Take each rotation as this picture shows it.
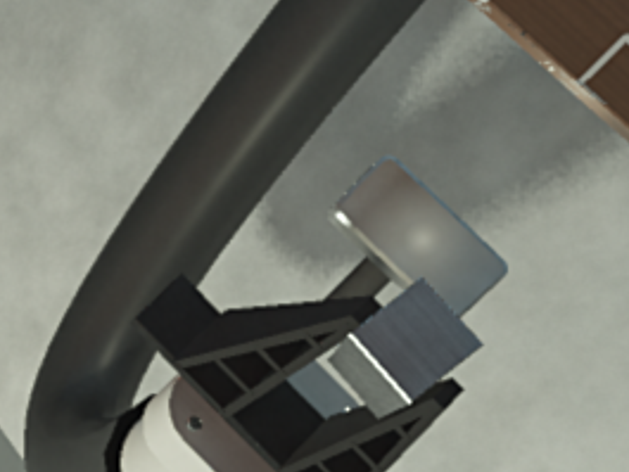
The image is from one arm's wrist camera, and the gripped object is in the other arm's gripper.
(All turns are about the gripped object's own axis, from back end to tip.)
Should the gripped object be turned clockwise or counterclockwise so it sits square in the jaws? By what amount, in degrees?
5 degrees counterclockwise

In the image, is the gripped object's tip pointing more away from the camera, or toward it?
toward
